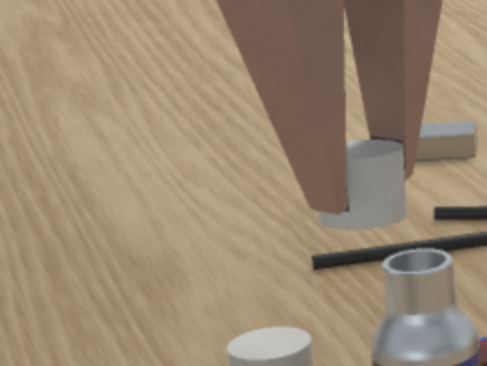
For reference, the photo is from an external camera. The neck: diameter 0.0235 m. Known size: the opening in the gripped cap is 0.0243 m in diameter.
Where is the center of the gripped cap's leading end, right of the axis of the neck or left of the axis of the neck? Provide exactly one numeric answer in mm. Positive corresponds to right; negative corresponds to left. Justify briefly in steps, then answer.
Bottom at (363, 218), neck at (417, 261)
Gap along the axis ≈ 22.2 mm
Pushed straight on, it lands at (370, 282)
Its miss has a component of 49.1 px left
Scale that way ≈ 3.09 px/mm
Offset = 49.1 / 3.09 = 15.9 mm
Answer: -15.9
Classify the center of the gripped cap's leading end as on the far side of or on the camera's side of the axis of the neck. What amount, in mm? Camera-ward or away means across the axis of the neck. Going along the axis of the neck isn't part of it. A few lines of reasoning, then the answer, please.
Bottom at (363, 218), neck at (417, 261)
Gap along the axis ≈ 22.2 mm
Pushed straight on, it lands at (370, 282)
Its miss has a component of 16.4 px towards the camera
Scale that way ≈ 1.08 px/mm
Offset = 16.4 / 1.08 = 15.2 mm
Answer: 15.2 mm to the camera's side
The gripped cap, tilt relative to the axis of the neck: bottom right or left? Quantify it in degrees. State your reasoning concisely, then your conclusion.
Bottom at (363, 218)
20 mm back along its center line: (358, 157)
If it were straight, that would be at (356, 159)
The difference has a component of 2.1 px right
At about 3.2 px/mm, that's 2.1 / 3.2 = 0.7 mm
Its top leans asin(0.7 / 20) = 2° that way, so its bottom points left
Answer: 2 deg left
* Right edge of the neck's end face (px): (451, 257)
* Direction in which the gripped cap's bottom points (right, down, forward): [0.02, 0.97, 0.25]
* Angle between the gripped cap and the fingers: 5 deg
